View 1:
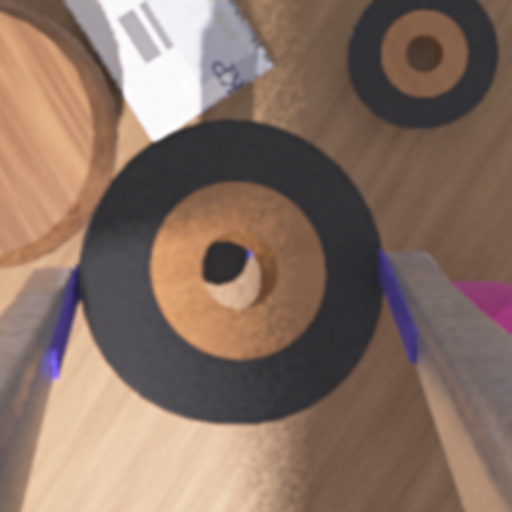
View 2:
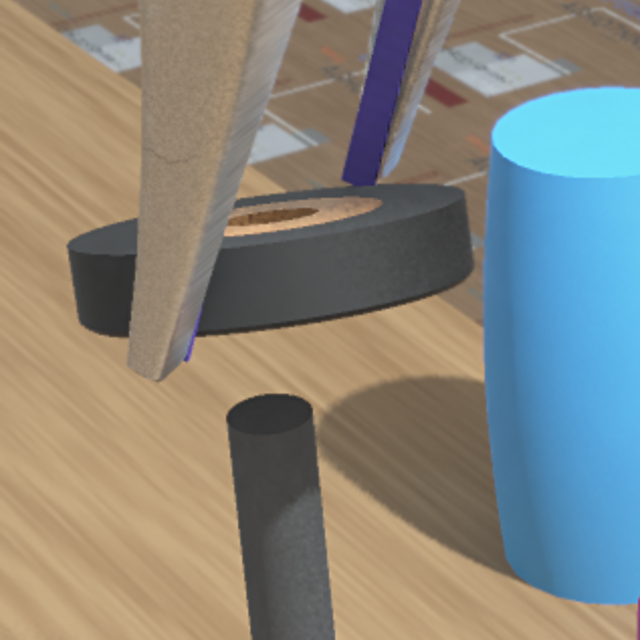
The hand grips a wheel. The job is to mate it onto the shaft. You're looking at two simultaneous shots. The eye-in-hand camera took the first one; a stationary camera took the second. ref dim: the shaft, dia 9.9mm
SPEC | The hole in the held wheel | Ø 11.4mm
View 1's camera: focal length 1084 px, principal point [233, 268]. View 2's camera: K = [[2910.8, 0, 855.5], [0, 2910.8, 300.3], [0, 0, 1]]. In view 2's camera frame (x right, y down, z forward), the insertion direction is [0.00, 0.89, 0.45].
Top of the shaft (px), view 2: [269, 413]
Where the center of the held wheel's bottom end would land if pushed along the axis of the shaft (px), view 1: [224, 269]
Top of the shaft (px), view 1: [218, 255]
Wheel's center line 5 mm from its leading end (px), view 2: [273, 255]
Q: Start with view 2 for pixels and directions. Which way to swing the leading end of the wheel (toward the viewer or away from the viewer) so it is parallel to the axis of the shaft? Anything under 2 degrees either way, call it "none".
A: Away
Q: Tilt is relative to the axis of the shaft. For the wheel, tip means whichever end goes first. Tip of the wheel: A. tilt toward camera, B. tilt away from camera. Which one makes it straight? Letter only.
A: B
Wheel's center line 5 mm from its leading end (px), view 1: [232, 273]
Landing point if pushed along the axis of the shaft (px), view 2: [292, 413]
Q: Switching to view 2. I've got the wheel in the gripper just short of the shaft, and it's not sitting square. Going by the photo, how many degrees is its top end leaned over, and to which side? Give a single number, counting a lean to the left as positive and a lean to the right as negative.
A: 2.2°
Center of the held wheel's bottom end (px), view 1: [224, 277]
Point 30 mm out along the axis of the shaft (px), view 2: [244, 178]
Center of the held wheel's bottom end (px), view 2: [280, 298]
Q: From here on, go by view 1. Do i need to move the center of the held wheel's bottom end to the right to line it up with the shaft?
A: No
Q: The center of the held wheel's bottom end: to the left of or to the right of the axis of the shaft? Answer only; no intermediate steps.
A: Right
